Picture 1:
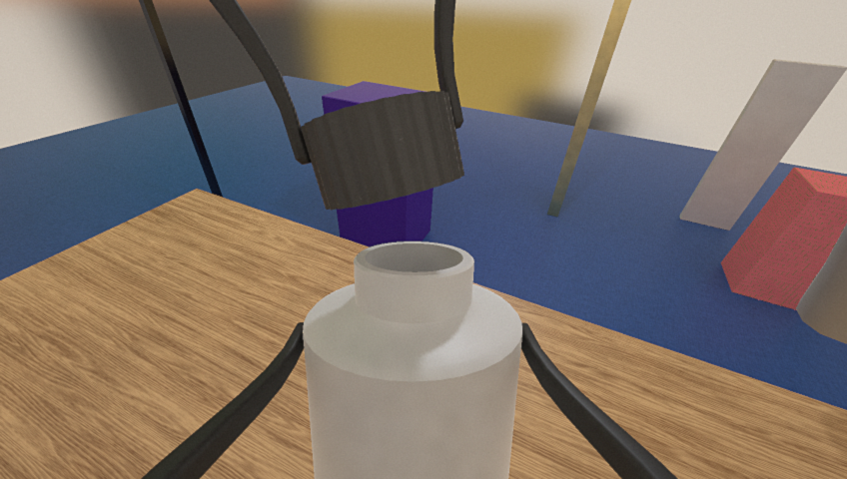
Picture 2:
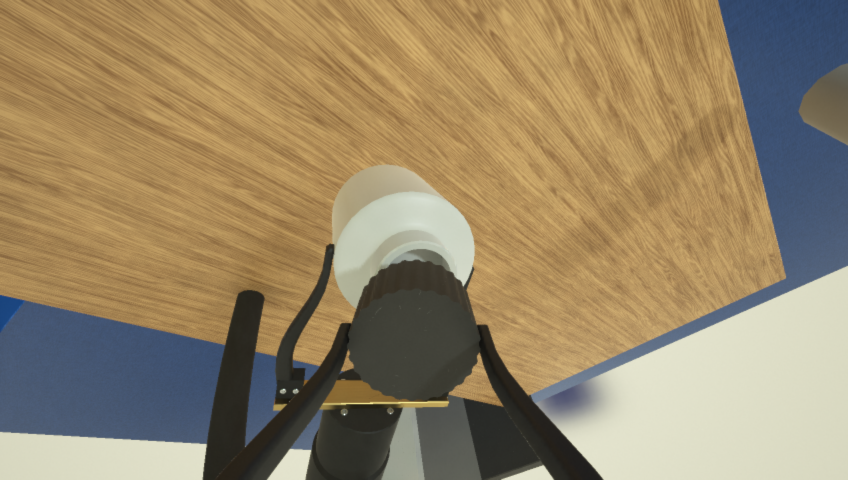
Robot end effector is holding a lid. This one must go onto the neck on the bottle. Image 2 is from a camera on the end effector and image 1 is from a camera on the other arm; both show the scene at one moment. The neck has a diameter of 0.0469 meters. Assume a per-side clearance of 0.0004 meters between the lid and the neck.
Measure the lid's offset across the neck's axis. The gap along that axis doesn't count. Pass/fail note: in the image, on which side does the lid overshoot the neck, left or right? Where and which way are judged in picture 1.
Left
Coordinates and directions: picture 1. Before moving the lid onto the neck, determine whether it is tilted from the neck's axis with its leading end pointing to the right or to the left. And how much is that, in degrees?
right, 14°
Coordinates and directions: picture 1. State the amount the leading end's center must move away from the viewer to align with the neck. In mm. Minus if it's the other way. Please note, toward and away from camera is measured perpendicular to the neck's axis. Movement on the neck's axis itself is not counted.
1.9
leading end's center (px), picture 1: (395, 190)
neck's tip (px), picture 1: (414, 255)
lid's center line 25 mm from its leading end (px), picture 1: (377, 120)
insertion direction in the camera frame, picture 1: [-0.02, 0.97, 0.24]
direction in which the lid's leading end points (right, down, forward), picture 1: [0.23, 0.94, 0.24]
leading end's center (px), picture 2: (414, 311)
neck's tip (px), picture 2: (417, 281)
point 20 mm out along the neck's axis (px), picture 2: (426, 301)
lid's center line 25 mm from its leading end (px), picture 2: (414, 344)
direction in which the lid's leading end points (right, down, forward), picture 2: [-0.02, -0.33, 0.94]
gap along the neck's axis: 25.8 mm
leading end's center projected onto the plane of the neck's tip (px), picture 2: (403, 283)
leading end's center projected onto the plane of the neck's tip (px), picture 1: (395, 257)
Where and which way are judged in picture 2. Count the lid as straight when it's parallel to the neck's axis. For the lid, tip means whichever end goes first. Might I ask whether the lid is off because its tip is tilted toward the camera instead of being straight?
No
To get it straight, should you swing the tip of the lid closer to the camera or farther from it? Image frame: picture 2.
closer
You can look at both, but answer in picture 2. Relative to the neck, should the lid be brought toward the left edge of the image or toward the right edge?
It should be brought toward the right edge.
